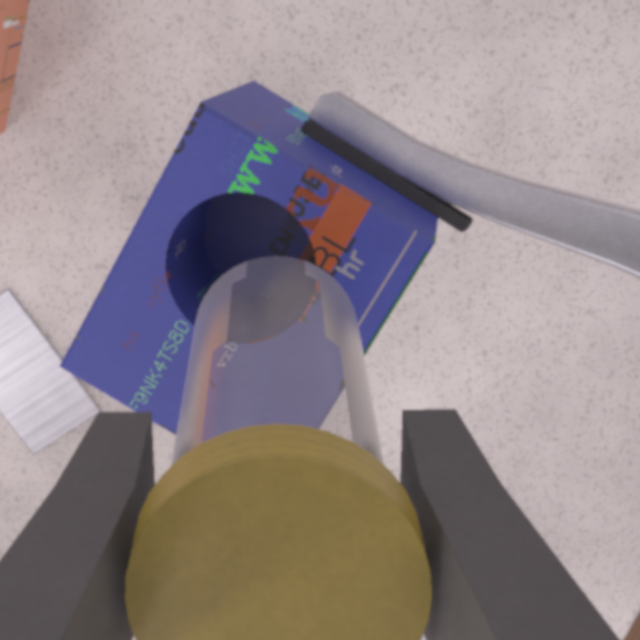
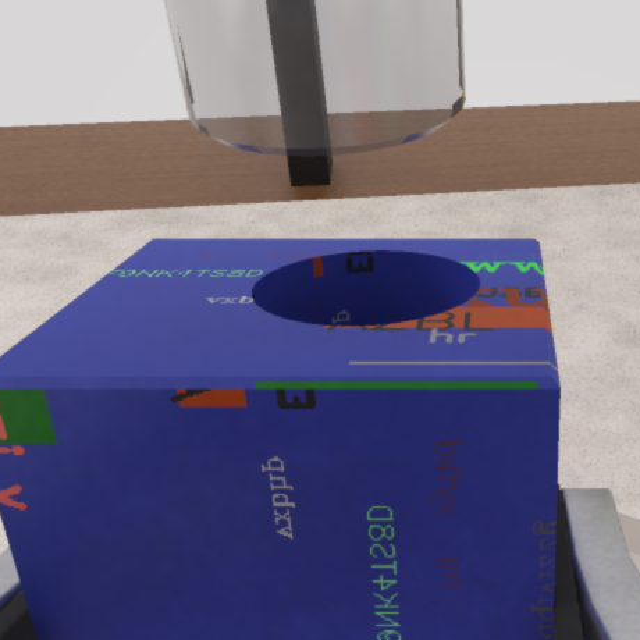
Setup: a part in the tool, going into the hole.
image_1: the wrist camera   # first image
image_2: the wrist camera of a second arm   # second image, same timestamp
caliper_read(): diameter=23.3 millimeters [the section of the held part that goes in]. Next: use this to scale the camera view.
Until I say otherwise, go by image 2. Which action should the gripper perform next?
Swing the part's rear end 2° right and 9° away from the camera, pivoting on its tip. Shift the part 2.2 mm right and 9.5 mm away from the camera. Then slide it straight in.

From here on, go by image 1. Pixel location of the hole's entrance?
[240, 269]

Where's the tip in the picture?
[276, 333]

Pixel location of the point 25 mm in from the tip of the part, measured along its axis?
[276, 399]

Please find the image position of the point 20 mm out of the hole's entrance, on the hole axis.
[217, 296]

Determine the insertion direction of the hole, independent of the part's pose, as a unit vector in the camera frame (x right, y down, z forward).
[0.14, -0.29, 0.95]

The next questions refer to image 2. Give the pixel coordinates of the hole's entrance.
[367, 283]

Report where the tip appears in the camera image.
[331, 112]

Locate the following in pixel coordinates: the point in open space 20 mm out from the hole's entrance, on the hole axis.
[353, 86]

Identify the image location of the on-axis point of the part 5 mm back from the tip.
[324, 52]

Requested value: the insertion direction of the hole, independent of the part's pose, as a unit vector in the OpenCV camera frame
[0.00, 0.90, 0.43]

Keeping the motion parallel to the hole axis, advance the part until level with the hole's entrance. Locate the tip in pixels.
[348, 317]

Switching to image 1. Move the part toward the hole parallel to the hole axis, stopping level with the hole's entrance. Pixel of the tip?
[292, 303]
